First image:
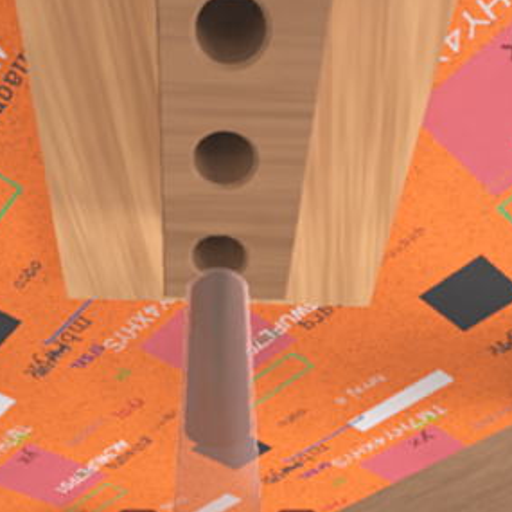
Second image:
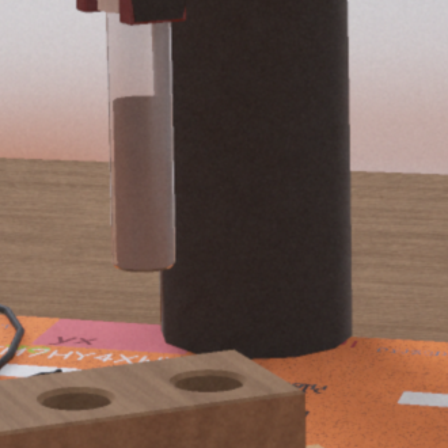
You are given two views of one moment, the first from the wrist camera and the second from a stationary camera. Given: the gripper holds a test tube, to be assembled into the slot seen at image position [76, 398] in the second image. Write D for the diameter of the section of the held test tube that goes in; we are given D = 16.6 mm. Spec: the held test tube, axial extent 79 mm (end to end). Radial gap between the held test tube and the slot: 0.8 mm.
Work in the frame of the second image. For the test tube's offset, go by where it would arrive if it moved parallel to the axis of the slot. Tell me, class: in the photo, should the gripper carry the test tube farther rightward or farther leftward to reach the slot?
It should carry it farther leftward.
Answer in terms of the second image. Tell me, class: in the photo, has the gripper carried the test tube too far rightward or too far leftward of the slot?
It has carried it too far rightward.
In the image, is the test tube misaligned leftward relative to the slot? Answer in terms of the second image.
No
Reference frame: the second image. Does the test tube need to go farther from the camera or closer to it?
Closer to the camera, by 6.0 mm.
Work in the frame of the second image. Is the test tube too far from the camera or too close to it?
Too far from the camera, by 6.0 mm.
